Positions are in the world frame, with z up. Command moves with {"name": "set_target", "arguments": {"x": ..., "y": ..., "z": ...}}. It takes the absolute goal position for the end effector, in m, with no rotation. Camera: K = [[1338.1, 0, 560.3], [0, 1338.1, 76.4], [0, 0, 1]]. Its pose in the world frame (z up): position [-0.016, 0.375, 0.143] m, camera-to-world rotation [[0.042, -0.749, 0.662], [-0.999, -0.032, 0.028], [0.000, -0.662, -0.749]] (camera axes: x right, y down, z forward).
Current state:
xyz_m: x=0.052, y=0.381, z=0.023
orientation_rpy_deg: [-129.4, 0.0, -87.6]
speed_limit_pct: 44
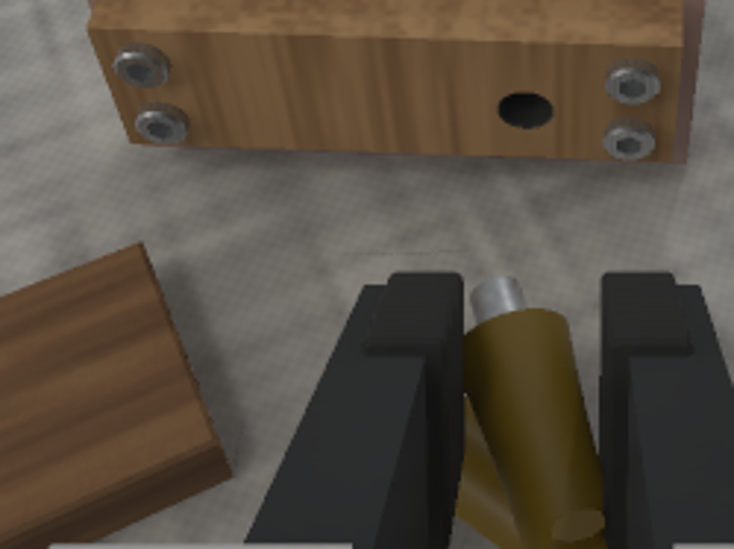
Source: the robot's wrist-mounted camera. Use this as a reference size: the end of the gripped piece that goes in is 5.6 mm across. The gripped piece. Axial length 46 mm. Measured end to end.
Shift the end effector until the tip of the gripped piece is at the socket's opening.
{"name": "set_target", "arguments": {"x": 0.080, "y": 0.380, "z": 0.019}}
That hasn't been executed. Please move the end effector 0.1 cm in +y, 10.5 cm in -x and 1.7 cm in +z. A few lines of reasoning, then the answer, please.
Now at x=0.052, y=0.381, z=0.023
Move by x=-0.105, y=0.001, z=0.017
x: 0.052 - 0.105 = -0.053
y: 0.381 + 0.001 = 0.382
z: 0.023 + 0.017 = 0.040
So: {"name": "set_target", "arguments": {"x": -0.053, "y": 0.382, "z": 0.040}}
